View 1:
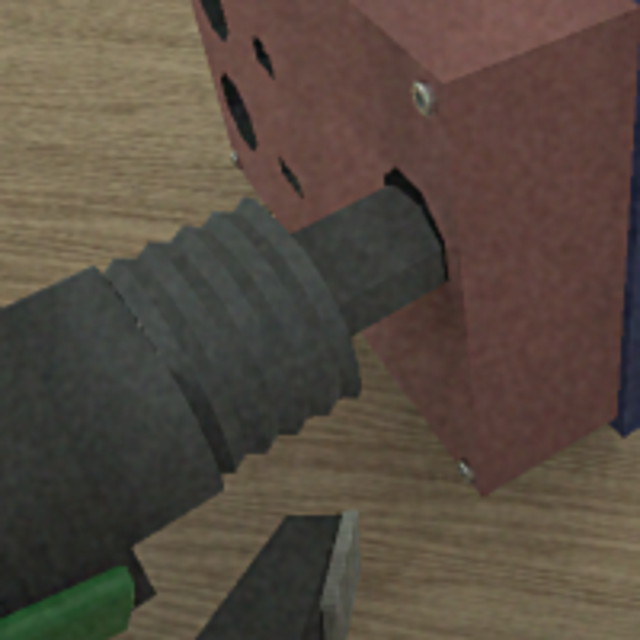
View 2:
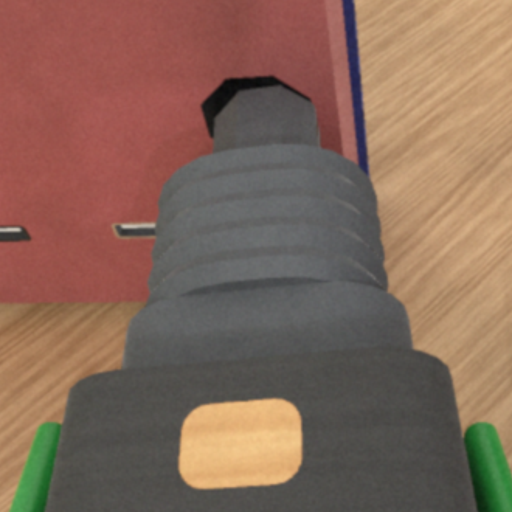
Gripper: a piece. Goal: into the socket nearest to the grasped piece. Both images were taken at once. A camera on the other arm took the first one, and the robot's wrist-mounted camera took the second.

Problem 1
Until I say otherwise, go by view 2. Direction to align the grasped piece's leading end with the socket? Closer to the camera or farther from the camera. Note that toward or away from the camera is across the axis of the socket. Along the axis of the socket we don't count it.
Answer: Farther
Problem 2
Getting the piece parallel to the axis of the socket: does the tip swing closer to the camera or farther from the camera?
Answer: Closer
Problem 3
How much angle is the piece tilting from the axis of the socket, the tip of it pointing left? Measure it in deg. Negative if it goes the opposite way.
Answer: 5
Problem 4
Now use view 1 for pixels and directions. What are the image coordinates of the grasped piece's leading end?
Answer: (412, 236)
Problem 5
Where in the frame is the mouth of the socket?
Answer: (415, 227)
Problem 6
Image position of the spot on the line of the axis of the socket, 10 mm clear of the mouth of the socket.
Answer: (371, 247)
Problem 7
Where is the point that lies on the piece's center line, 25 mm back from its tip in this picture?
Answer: (302, 295)
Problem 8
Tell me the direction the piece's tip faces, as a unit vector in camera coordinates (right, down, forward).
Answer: [0.78, -0.42, 0.47]
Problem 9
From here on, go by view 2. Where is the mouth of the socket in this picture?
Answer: (258, 118)
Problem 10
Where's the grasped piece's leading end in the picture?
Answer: (268, 123)
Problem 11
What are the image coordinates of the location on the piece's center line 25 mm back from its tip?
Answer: (268, 209)
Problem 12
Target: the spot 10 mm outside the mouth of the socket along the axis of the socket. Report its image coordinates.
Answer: (254, 150)
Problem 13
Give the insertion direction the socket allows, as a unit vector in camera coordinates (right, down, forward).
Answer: [0.09, -0.72, 0.69]
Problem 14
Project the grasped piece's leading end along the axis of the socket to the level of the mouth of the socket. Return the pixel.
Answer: (268, 117)
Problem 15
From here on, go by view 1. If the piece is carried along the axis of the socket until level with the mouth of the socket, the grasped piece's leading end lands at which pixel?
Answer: (421, 232)
